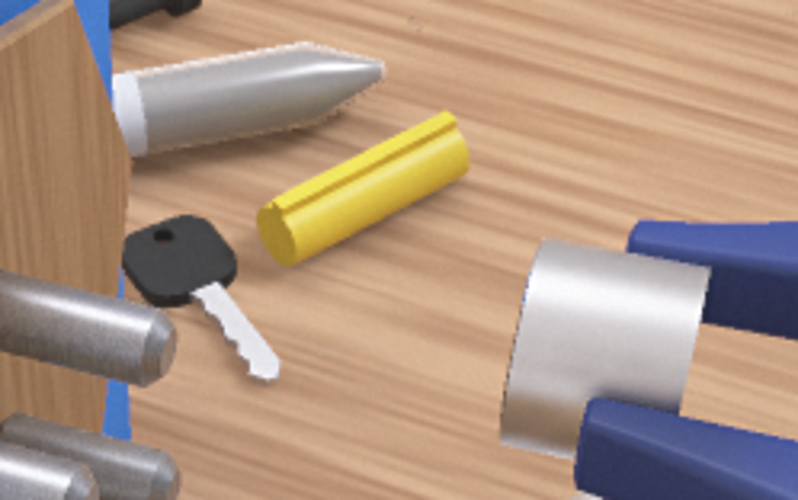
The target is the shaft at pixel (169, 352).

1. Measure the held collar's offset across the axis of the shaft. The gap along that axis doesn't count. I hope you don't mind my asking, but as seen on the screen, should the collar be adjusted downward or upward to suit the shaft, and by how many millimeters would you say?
Downward, 11.6 mm
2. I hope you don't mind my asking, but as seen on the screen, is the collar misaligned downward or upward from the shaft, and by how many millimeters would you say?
Upward, 11.6 mm
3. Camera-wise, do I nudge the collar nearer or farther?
farther
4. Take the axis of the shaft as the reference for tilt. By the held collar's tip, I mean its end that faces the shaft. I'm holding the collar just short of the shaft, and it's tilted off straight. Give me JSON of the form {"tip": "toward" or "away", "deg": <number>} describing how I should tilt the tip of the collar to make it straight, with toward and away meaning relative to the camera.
{"tip": "away", "deg": 2}
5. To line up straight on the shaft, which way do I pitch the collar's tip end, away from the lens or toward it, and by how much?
Away from the lens, 2°
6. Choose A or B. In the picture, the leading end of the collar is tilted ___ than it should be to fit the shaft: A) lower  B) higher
A
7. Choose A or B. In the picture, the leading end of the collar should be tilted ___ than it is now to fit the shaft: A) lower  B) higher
B
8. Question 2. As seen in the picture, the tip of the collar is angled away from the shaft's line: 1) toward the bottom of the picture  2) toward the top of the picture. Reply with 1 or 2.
1
